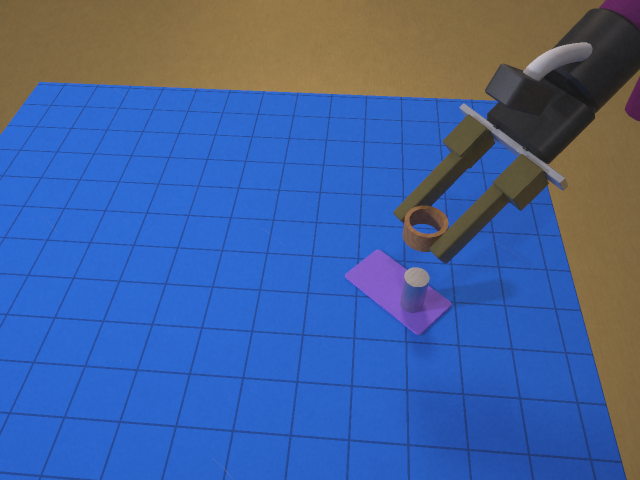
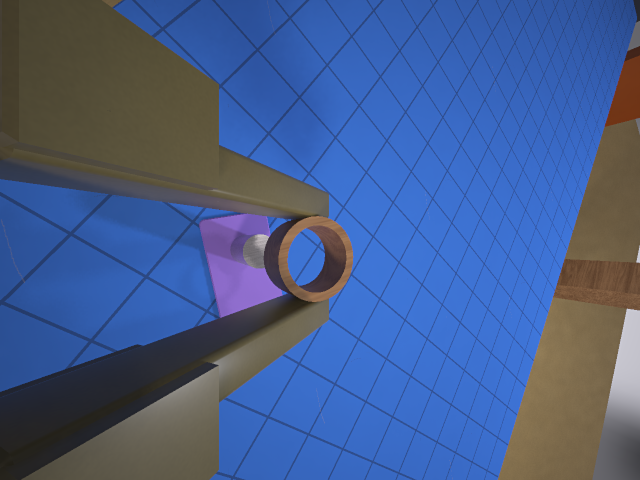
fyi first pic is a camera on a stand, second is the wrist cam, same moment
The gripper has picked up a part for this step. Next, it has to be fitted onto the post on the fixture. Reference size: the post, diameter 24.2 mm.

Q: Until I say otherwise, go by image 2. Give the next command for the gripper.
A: Move the part 2 mm nearer to the camera. Then guide it straight on.
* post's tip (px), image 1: (416, 277)
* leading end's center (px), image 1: (423, 236)
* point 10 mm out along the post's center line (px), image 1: (418, 270)
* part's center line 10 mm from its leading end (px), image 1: (425, 228)
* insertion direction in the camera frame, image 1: [0.01, 0.66, 0.75]
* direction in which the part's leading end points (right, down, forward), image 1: [0.01, 0.66, 0.75]
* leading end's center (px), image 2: (299, 256)
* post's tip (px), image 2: (260, 251)
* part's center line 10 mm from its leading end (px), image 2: (308, 257)
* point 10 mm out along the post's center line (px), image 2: (264, 252)
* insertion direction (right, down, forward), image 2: [-0.49, 0.00, 0.87]
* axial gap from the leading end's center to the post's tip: 61 mm
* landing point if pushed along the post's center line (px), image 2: (262, 251)
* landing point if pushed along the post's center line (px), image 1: (415, 277)
